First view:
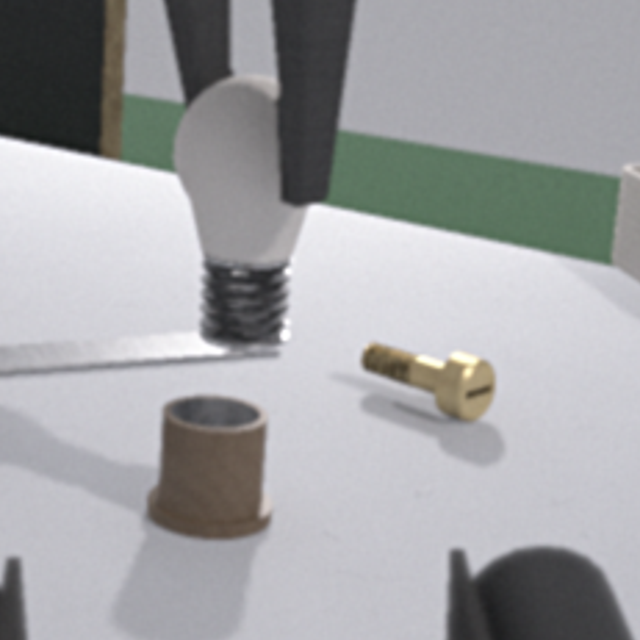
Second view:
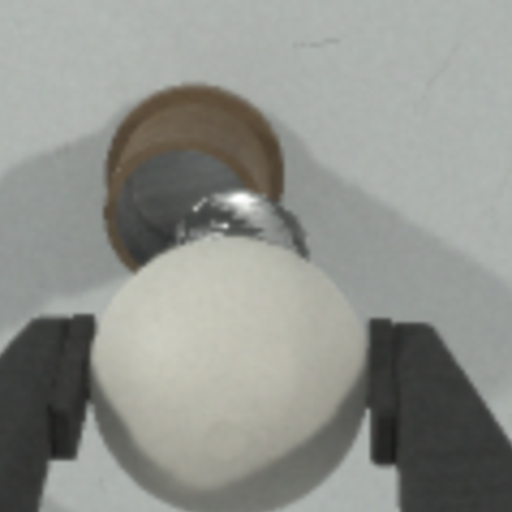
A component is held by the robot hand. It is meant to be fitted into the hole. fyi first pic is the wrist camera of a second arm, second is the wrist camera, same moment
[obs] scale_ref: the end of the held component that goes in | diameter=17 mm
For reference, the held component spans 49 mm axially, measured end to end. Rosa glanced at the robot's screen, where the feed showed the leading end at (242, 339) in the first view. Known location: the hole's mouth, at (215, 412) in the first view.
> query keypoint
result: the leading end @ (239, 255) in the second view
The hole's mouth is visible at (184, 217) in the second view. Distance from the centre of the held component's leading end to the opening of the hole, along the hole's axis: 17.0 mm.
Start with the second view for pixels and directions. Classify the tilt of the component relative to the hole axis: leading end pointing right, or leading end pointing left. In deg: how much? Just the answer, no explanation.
1.5° left

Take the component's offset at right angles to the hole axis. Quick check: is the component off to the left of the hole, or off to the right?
It's off to the right.

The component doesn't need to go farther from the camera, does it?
Yes, it does.

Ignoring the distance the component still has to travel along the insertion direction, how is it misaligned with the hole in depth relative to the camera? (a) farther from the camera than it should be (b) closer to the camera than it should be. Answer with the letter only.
b
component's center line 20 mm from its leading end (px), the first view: (247, 234)
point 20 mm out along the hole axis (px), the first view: (220, 312)
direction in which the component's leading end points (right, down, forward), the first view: [-0.03, 0.96, 0.26]
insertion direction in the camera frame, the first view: [-0.04, 0.97, 0.23]
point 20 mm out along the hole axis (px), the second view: (170, 269)
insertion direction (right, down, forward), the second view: [0.02, -0.36, 0.93]
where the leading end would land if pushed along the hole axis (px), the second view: (246, 212)
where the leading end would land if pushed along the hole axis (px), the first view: (237, 425)

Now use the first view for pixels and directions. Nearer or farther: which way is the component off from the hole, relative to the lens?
Nearer

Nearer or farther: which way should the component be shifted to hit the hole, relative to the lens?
Farther

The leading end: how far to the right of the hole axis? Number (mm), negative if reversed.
4

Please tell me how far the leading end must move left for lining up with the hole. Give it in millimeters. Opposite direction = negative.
4
